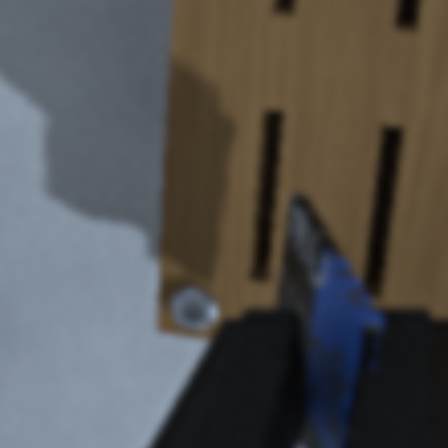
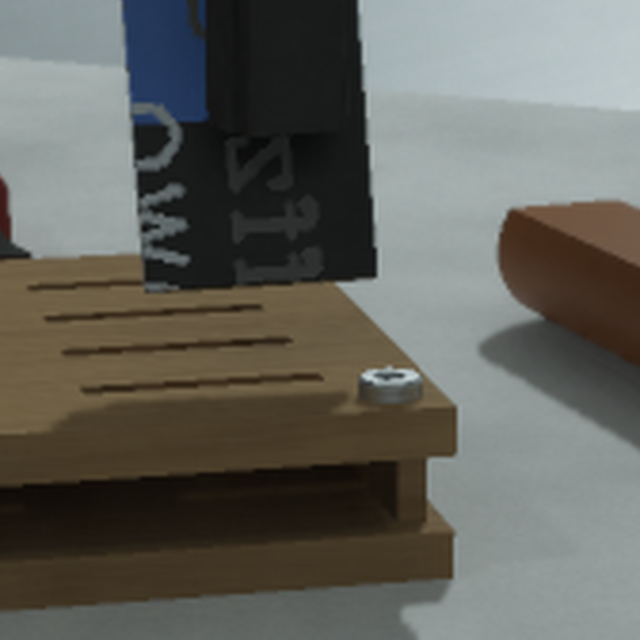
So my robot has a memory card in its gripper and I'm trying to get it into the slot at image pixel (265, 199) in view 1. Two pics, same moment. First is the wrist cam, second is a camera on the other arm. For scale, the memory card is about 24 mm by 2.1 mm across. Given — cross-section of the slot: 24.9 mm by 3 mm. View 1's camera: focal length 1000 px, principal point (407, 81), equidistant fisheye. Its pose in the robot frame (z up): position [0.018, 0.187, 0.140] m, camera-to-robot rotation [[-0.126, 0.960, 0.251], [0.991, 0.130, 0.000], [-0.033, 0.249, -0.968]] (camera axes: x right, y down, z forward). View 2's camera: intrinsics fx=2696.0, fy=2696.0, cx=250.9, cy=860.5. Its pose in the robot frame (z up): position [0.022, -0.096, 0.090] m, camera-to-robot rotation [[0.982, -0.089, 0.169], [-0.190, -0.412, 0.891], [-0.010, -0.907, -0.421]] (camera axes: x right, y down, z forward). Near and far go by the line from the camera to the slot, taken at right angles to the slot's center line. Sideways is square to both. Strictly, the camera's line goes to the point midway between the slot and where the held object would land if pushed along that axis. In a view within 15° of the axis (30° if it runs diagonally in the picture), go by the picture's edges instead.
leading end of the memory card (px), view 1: (286, 280)
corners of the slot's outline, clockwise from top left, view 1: (262, 108), (284, 111), (269, 284), (248, 280)
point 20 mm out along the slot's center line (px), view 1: (236, 261)
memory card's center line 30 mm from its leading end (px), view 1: (349, 412)
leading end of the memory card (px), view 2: (261, 285)
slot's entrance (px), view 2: (202, 383)
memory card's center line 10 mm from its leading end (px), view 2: (254, 186)
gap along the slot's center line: 8.6 mm
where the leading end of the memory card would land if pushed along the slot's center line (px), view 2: (262, 368)
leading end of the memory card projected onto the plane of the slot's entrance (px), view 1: (295, 252)

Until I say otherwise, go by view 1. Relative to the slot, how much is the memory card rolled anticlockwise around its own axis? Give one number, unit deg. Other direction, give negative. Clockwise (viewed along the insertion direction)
-2

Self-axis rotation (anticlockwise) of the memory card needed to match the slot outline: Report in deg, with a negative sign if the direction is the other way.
2

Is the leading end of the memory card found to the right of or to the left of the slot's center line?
right

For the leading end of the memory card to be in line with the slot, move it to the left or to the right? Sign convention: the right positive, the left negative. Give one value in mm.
-6.3

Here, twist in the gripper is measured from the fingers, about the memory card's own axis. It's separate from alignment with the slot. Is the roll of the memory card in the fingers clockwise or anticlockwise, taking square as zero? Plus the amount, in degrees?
clockwise, 12°

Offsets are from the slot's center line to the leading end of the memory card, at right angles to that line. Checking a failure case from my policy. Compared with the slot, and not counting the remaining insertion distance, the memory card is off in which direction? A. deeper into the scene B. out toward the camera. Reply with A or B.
A

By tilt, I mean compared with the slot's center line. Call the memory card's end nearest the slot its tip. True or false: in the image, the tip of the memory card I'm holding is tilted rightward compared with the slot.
False

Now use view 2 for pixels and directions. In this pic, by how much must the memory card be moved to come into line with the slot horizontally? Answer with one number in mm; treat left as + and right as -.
+6.2 mm

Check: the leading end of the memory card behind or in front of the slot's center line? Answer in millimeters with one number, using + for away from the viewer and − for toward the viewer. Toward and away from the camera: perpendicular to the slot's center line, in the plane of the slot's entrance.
5.8
